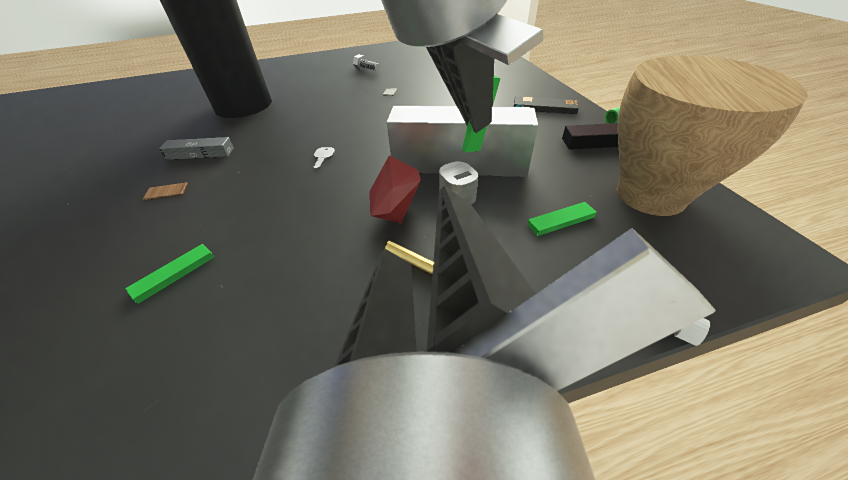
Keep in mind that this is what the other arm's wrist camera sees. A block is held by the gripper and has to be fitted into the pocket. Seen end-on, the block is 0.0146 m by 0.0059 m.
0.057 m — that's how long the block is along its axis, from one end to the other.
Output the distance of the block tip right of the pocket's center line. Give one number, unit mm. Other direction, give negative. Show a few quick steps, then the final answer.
Bottom at (470, 150), pocket at (462, 175)
Gap along the axis ≈ 22.0 mm
Pushed straight in, it lands at (469, 172)
Its miss has a component of 6.6 px right
Scale that way ≈ 1.17 px/mm
Offset = 6.6 / 1.17 = 5.6 mm
So: 5.6

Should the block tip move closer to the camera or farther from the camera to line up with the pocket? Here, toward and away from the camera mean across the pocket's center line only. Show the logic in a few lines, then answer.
Bottom at (470, 150), pocket at (462, 175)
Gap along the axis ≈ 22.0 mm
Pushed straight in, it lands at (469, 172)
Its miss has a component of 2.7 px farther from the camera
Scale that way ≈ 0.68 px/mm
Offset = 2.7 / 0.68 = 4.0 mm
So: closer

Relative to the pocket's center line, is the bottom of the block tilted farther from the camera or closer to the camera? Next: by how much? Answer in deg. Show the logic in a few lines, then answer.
If it were straight, the block would be seen about 59° from end-on
It's seen about 66° from end-on
Its top leans 66 - 59 = 7° farther from the camera, so its bottom points closer to the camera
So: closer, 7 degrees

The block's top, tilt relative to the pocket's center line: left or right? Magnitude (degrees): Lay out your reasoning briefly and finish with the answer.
Bottom at (470, 150)
10 mm back along its center line: (473, 138)
If it were straight, that would be at (471, 139)
The difference has a component of 2.3 px right
At about 1.27 px/mm, that's 2.3 / 1.27 = 1.8 mm
Its top leans asin(1.8 / 10) = 10° that way, so its bottom points left
So: right, 10 degrees
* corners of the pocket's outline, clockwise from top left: (452, 176), (468, 170), (472, 174), (456, 180)
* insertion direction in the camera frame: [0.04, 0.70, 0.71]
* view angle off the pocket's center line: 55 degrees
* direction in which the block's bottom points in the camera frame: [-0.15, 0.75, 0.64]
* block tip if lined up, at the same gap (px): (463, 152)
